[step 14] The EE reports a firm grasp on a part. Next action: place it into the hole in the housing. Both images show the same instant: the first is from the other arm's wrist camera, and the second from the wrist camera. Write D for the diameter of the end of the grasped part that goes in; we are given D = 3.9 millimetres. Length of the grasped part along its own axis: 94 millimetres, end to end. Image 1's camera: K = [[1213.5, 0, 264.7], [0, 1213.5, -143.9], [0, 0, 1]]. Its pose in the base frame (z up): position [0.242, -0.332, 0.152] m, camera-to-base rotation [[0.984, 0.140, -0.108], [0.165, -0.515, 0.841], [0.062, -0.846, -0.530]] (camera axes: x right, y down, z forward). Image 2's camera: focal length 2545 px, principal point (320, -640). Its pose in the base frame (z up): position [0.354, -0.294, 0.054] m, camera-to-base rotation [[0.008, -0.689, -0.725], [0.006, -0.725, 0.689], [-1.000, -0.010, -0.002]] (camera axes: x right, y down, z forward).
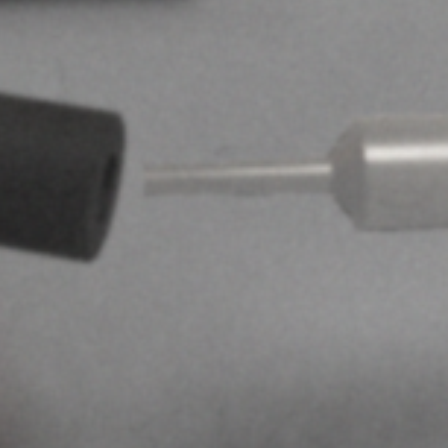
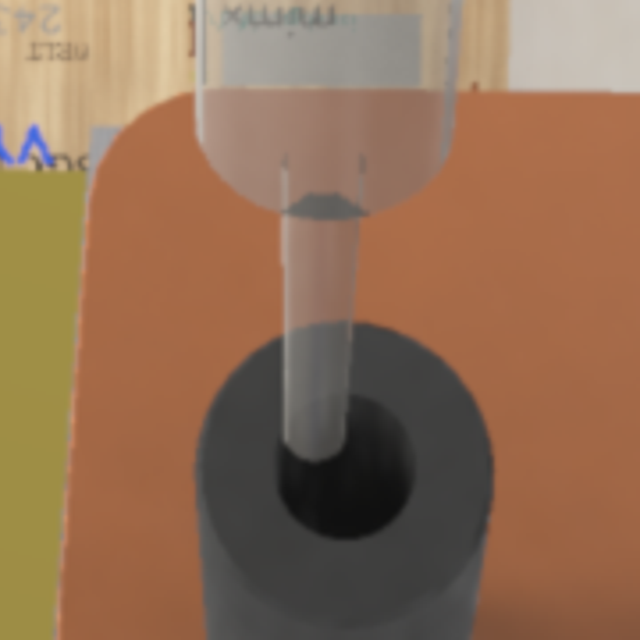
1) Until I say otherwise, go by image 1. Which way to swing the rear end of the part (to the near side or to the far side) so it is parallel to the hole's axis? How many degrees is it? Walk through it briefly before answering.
If it were straight, the part would be seen about 81° from end-on
It's seen about 92° from end-on
Its rear end leans 92 - 81 = 11° to the far side, so its tip points to the near side
Answer: Near side, 11°

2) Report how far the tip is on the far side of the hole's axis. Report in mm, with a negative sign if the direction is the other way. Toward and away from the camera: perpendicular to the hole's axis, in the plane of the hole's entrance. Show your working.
Image 1: tip at (142, 180), hole at (107, 187)
Image 2: tip at (314, 433), hole at (344, 465)
Let g be the gap along the axis, d the offset away from image 1's camera, and s the offset downward in image 1
s ≈ -1.3 mm
In image 1 it looks 3.5 mm out along the axis: 0.98 g + 0.19 d = 3.5
In image 2 it looks -1.7 mm across the axis (right is positive): 0.72 d + 0.7 s = -1.7
Solving: g = 3.8 mm, d = -1.1 mm
Answer: -1.1

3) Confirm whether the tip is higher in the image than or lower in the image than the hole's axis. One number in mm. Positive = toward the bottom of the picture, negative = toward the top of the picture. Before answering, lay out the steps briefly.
Tip at (142, 180), hole at (107, 187)
Gap along the axis ≈ 3.8 mm
Pushed straight in, it lands at (107, 174)
Its miss has a component of 12.3 px toward the top of the picture
Scale that way ≈ 9.76 px/mm
Offset = 12.3 / 9.76 = 1.3 mm
Answer: -1.3

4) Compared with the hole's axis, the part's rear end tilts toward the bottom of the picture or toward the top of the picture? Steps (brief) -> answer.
Tip at (142, 180)
30 mm back along its center line: (418, 172)
If it were straight, that would be at (425, 229)
The difference has a component of 57.0 px toward the top of the picture
At about 9.72 px/mm, that's 57.0 / 9.72 = 5.9 mm
Its rear end leans asin(5.9 / 30) = 11° that way, so its tip points toward the bottom of the picture
Answer: Up

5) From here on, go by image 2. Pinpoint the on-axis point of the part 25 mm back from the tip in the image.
(326, 87)

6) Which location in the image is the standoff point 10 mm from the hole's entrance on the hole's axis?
(347, 390)

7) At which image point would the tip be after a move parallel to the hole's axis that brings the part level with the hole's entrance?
(313, 461)

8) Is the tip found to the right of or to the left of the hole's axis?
Left

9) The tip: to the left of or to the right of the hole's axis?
Left
